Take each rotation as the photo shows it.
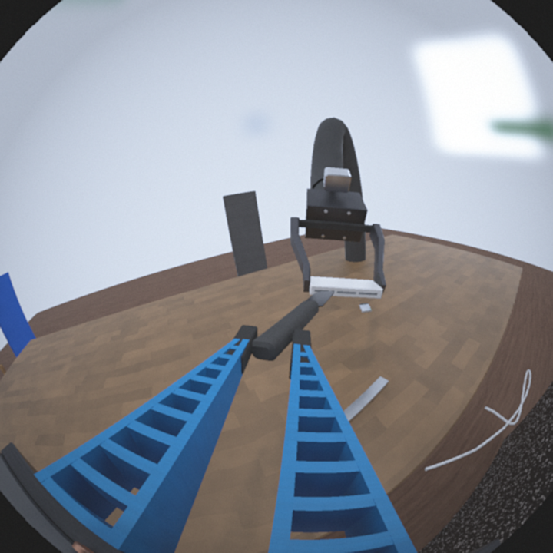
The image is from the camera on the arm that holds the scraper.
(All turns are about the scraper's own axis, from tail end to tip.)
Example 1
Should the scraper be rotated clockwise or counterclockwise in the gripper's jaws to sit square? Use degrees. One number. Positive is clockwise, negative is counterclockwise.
12
